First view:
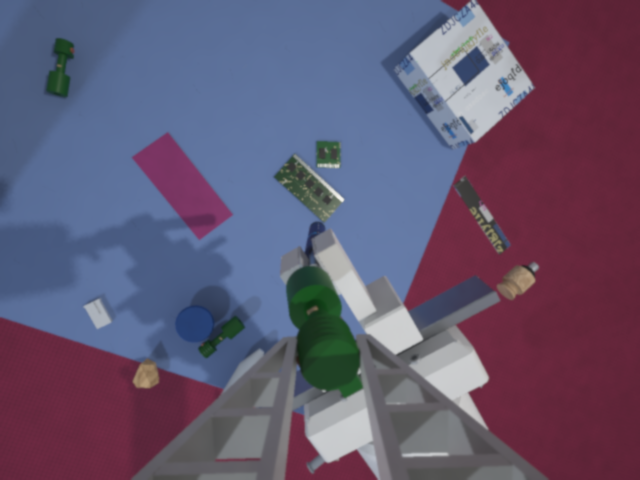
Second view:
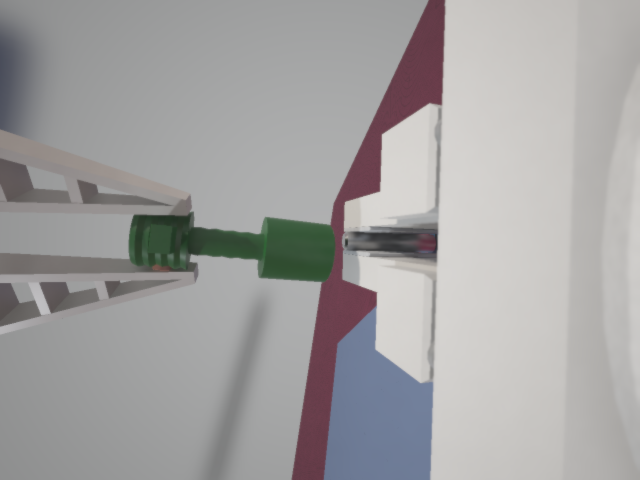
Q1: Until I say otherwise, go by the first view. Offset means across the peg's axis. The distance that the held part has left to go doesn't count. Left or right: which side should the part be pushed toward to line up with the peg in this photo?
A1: right

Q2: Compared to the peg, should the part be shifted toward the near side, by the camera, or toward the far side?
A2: Toward the near side, 4.8 mm.

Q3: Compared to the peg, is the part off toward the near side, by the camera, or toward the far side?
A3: Toward the far side, 4.8 mm.

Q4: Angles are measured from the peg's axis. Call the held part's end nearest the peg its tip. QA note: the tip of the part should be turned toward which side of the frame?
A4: Right

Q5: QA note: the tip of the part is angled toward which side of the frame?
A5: Left

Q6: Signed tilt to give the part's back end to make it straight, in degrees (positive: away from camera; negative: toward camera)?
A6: -5°

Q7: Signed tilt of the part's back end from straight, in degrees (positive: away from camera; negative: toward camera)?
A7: +5°
